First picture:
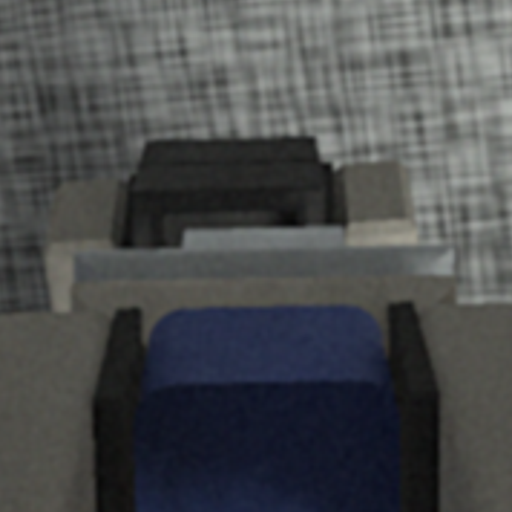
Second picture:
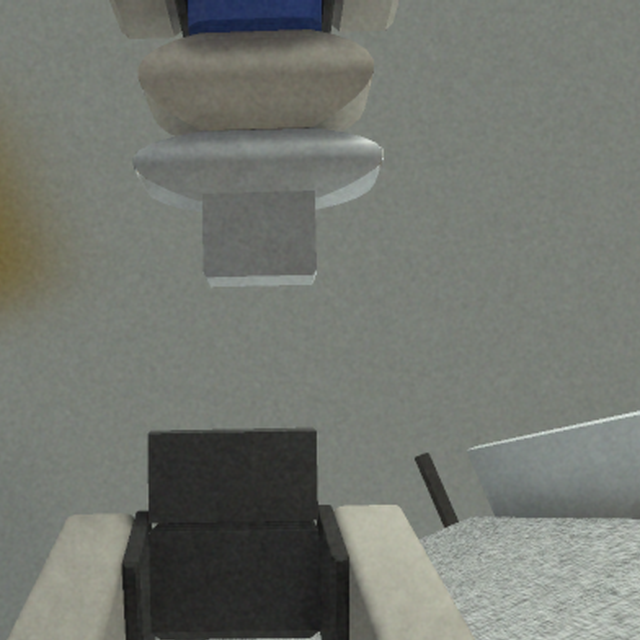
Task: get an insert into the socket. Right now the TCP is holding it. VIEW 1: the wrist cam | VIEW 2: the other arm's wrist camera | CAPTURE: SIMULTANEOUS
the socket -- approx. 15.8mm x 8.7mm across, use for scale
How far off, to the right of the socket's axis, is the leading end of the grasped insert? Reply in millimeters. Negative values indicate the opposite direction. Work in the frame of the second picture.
4.1

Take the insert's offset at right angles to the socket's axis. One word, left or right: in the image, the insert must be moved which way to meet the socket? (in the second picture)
left

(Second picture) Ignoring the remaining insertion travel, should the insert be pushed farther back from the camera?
No.

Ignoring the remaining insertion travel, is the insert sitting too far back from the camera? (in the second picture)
Yes.

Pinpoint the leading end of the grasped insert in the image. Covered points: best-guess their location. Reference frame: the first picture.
(264, 267)

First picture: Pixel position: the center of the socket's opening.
(229, 251)

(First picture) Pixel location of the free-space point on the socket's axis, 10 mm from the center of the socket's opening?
(228, 279)

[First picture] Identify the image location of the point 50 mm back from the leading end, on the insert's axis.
(267, 478)

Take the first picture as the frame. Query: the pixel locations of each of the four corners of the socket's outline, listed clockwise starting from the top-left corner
(157, 216), (299, 212), (300, 287), (160, 290)

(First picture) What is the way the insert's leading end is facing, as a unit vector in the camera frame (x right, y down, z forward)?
[-0.04, -0.20, 0.98]

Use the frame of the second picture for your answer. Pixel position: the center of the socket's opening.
(234, 429)

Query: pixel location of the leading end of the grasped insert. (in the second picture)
(260, 281)

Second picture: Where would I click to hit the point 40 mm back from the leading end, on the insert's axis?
(255, 5)

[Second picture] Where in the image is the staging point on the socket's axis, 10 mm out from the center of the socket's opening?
(232, 356)

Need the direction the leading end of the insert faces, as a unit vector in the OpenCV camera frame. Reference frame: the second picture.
[0.02, 1.00, -0.06]

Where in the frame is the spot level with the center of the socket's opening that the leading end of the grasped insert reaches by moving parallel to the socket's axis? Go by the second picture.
(263, 429)

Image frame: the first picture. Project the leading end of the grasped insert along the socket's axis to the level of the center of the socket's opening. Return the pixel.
(263, 211)
